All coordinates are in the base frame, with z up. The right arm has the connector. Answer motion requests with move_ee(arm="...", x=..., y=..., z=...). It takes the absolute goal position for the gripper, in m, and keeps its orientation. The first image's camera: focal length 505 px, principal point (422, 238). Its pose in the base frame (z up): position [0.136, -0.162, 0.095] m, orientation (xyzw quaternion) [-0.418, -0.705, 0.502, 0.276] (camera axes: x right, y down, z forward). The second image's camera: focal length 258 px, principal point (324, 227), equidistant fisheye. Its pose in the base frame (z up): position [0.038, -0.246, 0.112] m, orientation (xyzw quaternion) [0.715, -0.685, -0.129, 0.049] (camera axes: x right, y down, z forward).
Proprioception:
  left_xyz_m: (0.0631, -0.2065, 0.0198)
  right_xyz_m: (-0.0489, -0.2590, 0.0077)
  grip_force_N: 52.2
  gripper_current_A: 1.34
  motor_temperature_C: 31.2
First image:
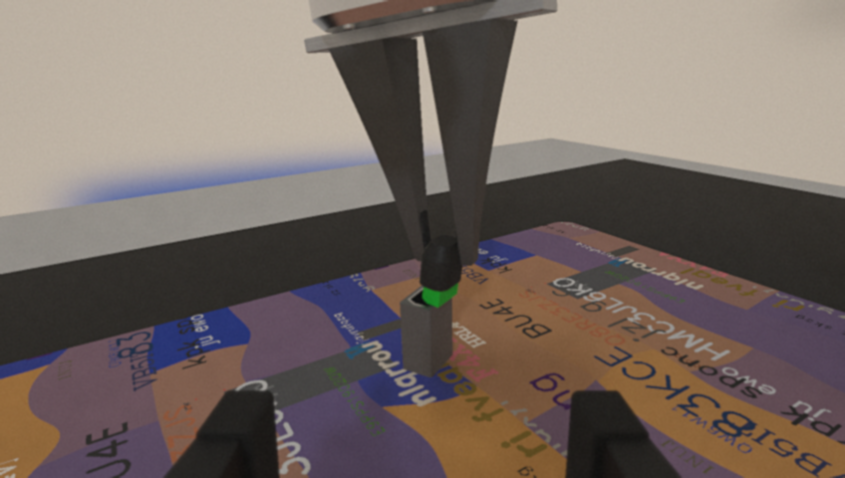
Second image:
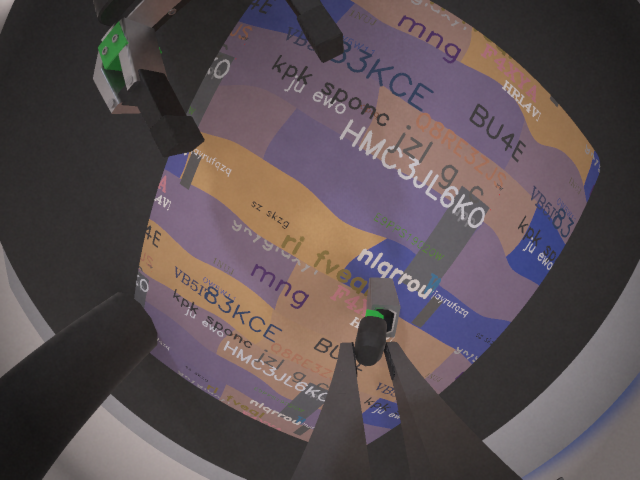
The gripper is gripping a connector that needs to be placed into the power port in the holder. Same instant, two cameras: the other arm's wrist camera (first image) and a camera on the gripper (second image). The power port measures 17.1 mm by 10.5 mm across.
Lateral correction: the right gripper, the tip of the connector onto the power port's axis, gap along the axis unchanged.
move_ee(arm="right", x=-0.0488, y=-0.2653, z=0.0077)
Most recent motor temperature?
31.2 C
